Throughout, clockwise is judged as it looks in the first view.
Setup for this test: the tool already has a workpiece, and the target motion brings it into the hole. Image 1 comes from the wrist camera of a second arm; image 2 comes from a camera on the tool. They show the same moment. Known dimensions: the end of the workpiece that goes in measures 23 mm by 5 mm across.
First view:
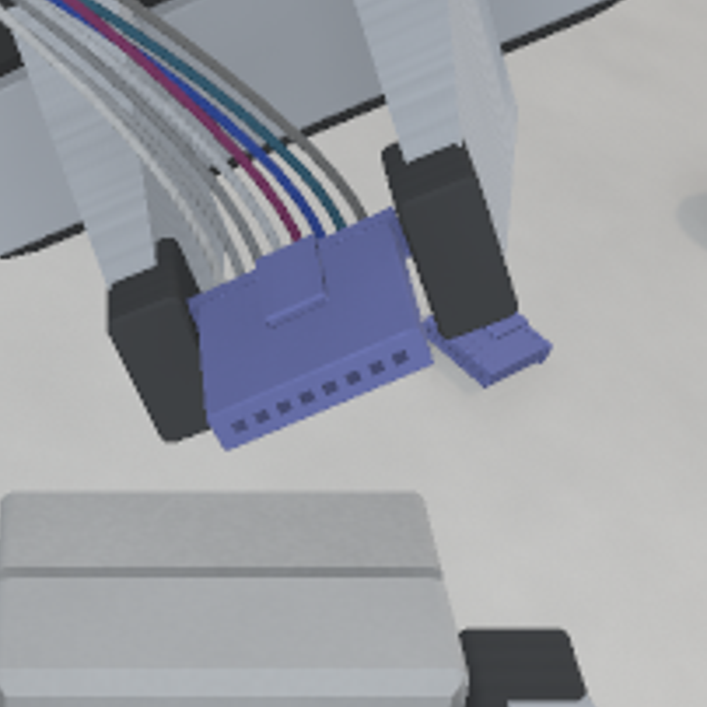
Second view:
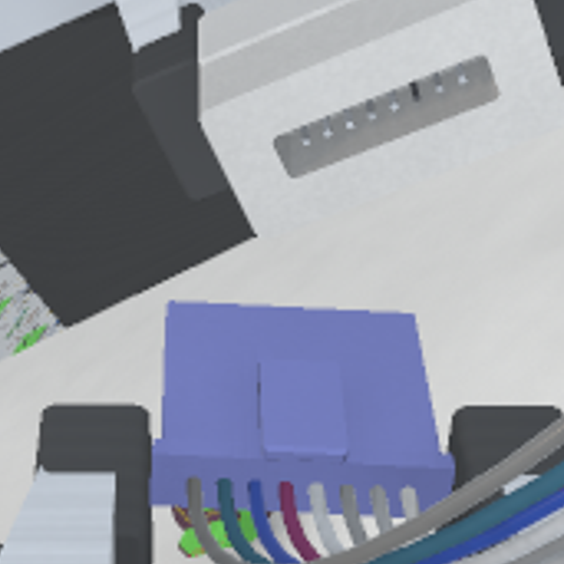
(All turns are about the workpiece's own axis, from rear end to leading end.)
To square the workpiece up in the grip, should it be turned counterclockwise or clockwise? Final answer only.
Clockwise

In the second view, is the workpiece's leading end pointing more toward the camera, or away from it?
Away
